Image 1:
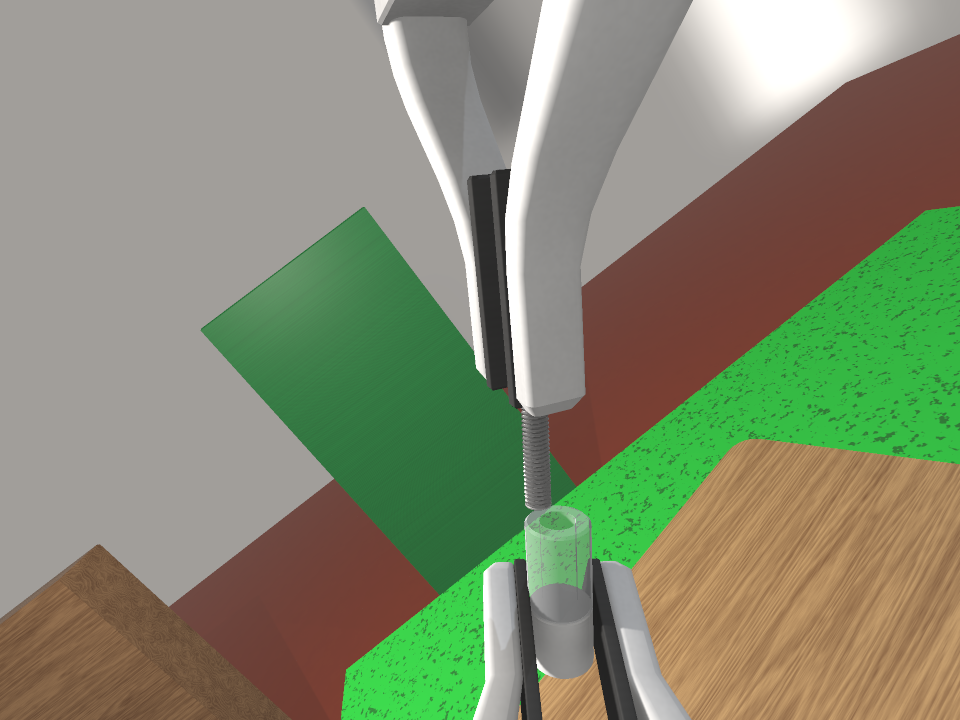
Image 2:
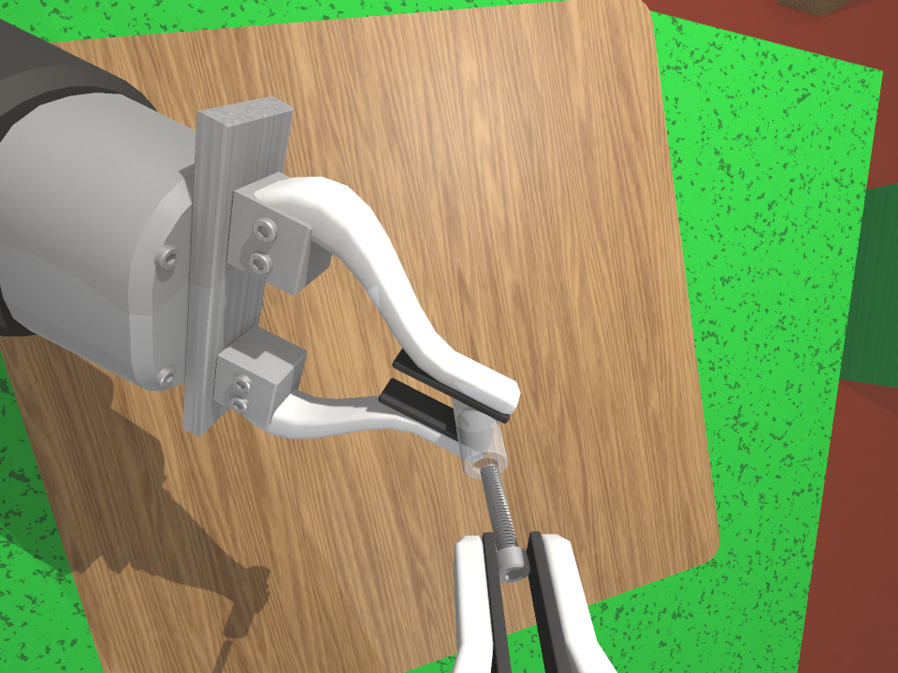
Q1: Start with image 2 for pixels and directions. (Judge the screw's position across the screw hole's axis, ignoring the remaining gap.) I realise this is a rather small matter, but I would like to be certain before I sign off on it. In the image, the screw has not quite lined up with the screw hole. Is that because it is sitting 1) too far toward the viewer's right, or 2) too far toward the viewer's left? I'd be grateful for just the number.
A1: 1
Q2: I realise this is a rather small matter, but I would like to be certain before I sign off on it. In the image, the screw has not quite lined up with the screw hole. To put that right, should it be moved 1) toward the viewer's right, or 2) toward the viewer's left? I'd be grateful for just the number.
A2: 2
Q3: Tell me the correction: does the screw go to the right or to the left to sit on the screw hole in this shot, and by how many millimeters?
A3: To the left, 0.6 millimeters
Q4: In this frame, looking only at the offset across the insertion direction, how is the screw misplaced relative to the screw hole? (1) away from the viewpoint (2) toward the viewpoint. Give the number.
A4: 2
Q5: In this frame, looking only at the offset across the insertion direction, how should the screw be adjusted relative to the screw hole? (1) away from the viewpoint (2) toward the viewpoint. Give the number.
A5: 1
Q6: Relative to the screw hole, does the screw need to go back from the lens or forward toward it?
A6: Back from the lens, 3.0 mm.
